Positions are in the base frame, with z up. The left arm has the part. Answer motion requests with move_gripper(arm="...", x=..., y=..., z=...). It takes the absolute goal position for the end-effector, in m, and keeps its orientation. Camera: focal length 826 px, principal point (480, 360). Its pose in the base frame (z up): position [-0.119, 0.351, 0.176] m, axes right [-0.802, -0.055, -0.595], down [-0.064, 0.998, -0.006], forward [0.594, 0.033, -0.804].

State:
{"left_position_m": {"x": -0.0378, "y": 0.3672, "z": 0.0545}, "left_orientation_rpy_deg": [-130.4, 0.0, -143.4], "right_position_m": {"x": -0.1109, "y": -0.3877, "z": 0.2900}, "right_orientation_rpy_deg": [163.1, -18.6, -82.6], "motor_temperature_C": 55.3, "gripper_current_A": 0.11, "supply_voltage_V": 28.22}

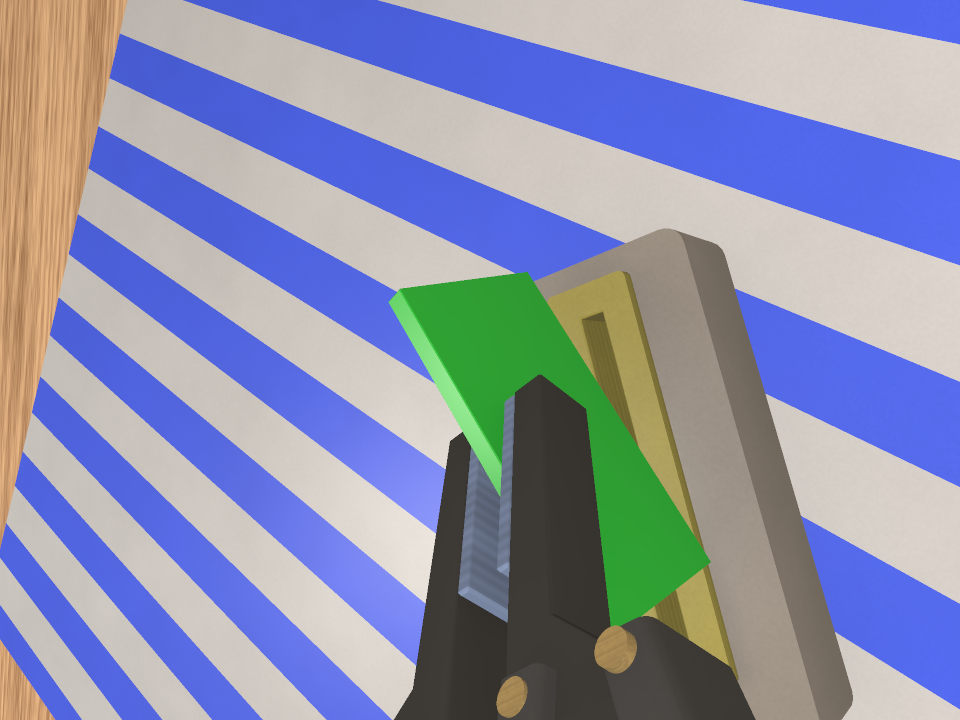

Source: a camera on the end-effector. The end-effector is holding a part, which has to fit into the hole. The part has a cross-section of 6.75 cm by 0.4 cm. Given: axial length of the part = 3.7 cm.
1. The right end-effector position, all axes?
{"x": -0.1109, "y": -0.3877, "z": 0.2900}
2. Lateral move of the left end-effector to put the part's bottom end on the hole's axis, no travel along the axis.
move_gripper(arm="left", x=-0.0423, y=0.3799, z=0.0545)
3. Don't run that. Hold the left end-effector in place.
move_gripper(arm="left", x=-0.0378, y=0.3672, z=0.0545)
